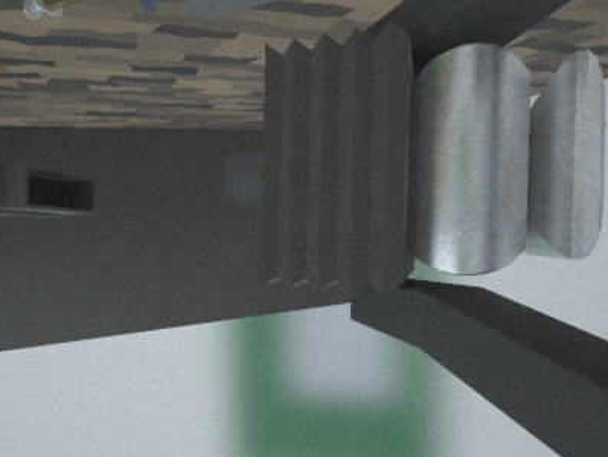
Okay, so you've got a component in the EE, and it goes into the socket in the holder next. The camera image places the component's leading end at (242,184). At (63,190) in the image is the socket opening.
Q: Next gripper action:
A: It's lined up and straight, so guide it straight in.
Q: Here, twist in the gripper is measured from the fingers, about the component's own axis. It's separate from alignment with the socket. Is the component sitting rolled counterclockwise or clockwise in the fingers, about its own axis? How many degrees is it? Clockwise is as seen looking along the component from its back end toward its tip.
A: 0 degrees
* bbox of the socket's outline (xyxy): [27, 167, 93, 210]
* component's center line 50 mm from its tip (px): (440,177)
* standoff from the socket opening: 67 mm
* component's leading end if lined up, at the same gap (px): (242,184)
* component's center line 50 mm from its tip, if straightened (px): (440,177)
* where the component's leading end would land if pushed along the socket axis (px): (63,190)
